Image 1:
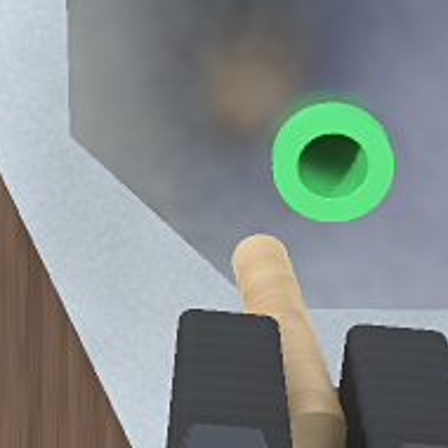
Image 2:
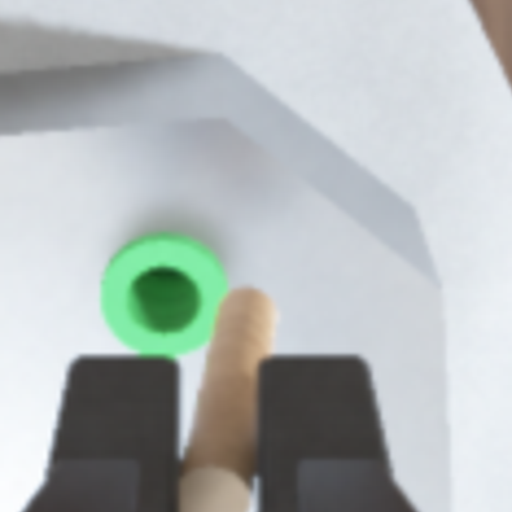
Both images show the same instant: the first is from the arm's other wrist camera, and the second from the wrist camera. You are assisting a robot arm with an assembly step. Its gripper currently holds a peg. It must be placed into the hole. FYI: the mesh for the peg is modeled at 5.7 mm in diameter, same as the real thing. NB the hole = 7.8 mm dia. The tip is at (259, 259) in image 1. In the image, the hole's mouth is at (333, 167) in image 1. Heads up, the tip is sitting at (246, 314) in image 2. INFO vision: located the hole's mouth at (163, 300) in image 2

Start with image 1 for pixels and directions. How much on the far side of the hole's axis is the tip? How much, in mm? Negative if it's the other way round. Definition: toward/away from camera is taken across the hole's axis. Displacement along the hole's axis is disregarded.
2.6

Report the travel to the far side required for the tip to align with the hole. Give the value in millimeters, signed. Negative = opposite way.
-2.6

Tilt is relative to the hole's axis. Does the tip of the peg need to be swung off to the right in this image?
Yes.

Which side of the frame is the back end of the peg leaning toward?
Right

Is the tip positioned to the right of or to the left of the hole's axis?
Left
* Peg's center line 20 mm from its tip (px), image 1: (293, 367)
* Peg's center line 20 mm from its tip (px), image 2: (226, 423)
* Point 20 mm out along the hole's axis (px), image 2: (156, 395)
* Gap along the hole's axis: 13.5 mm
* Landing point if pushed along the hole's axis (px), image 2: (244, 256)
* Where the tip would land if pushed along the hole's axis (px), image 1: (253, 200)
